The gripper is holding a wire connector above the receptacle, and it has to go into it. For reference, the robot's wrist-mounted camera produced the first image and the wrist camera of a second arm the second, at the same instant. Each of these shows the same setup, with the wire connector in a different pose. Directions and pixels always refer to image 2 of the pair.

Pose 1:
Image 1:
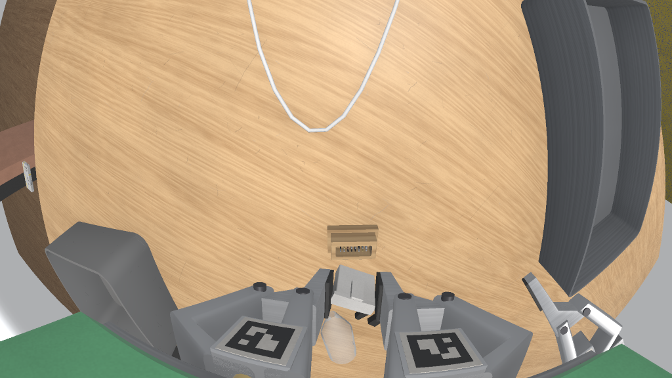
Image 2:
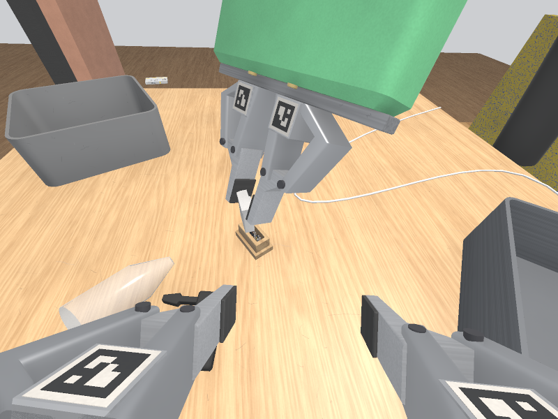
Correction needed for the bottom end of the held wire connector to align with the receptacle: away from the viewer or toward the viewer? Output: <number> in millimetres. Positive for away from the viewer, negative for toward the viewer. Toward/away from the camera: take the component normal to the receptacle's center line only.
2.4
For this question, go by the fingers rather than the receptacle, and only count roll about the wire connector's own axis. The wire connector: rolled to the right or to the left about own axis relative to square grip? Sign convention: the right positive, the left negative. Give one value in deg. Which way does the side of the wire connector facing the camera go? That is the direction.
-21
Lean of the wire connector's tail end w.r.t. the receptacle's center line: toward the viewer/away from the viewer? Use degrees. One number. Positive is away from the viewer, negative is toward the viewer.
6
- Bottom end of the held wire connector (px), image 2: (247, 222)
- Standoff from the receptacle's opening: 12.8 mm

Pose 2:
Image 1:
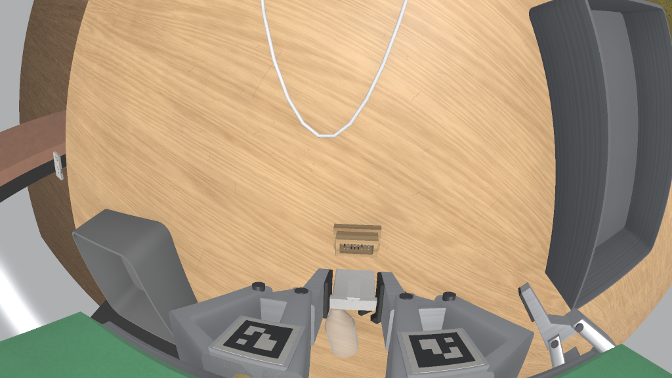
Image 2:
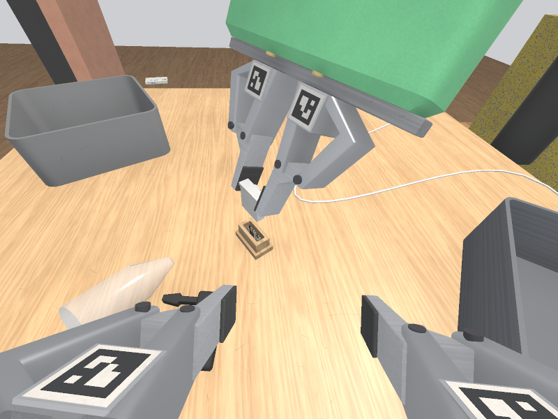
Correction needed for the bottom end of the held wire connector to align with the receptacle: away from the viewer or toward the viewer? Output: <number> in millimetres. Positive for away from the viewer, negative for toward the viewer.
0.0
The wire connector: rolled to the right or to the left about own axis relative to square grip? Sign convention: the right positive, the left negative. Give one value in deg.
0
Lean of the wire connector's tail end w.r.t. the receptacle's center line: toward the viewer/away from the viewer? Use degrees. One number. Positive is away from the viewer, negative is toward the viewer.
0
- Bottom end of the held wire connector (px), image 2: (252, 211)
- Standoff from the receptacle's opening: 21.2 mm

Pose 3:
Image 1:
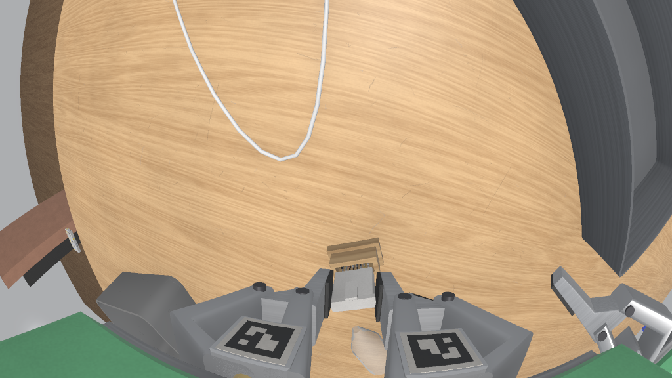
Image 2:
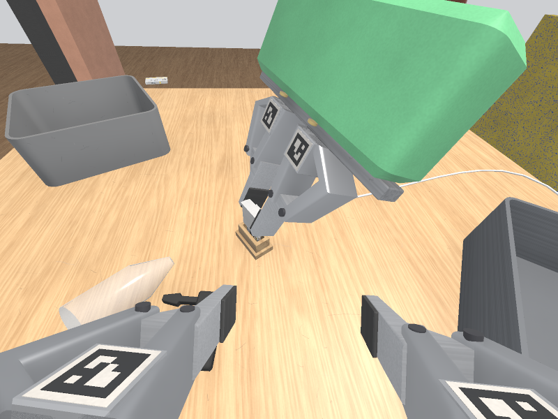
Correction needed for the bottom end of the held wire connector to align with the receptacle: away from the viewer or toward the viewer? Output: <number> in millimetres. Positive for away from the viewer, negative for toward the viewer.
0.0
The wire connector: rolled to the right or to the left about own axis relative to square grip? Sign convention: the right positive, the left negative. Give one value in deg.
15
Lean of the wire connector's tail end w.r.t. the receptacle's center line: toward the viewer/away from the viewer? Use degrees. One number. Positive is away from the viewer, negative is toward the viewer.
0
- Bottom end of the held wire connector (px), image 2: (253, 228)
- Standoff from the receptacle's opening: 3.2 mm
